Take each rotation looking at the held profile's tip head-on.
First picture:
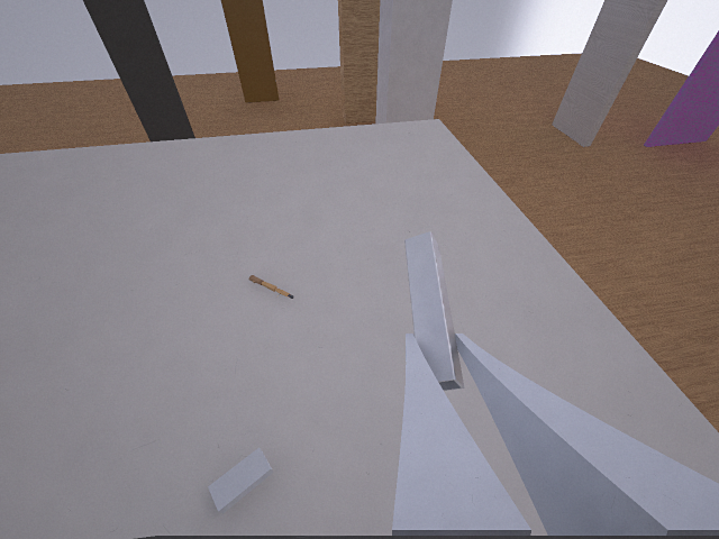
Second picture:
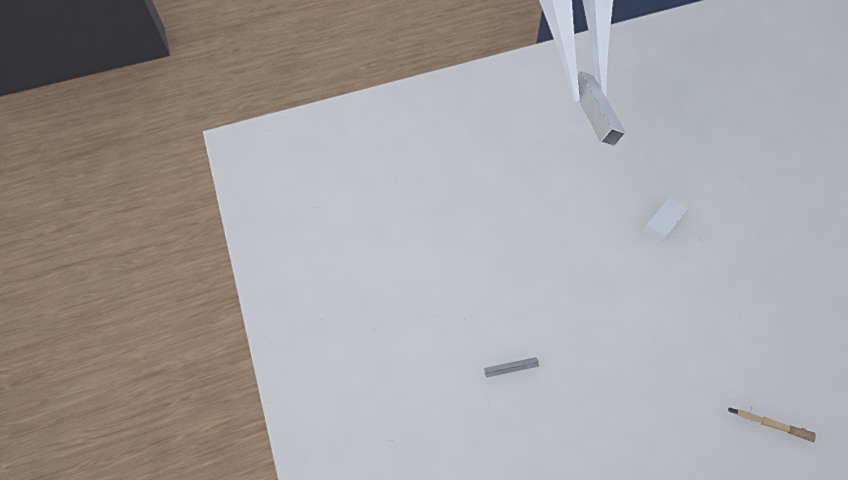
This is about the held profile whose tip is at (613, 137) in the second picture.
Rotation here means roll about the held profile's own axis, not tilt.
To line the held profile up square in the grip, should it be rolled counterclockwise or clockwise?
counterclockwise
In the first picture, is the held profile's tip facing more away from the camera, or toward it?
away
